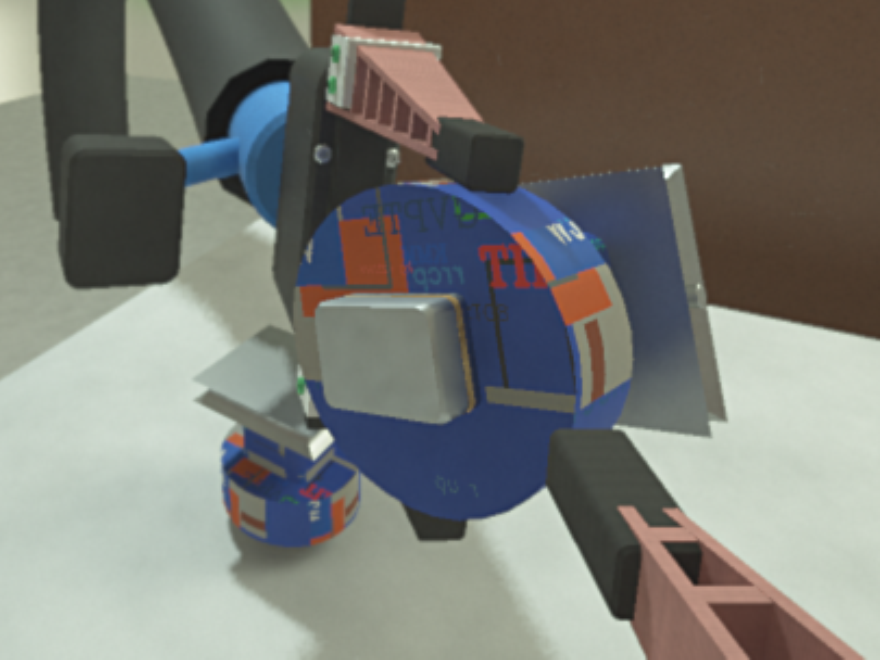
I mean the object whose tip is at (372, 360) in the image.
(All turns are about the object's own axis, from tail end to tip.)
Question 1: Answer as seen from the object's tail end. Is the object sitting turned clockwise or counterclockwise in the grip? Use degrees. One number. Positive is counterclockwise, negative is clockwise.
-19.8
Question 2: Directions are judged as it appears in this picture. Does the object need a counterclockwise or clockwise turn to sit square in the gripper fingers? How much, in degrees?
clockwise, 19.8 degrees
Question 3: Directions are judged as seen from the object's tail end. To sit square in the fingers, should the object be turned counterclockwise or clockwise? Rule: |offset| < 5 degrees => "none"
counterclockwise
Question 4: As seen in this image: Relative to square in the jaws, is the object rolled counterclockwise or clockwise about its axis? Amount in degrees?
counterclockwise, 19.8 degrees
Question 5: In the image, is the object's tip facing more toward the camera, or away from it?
toward
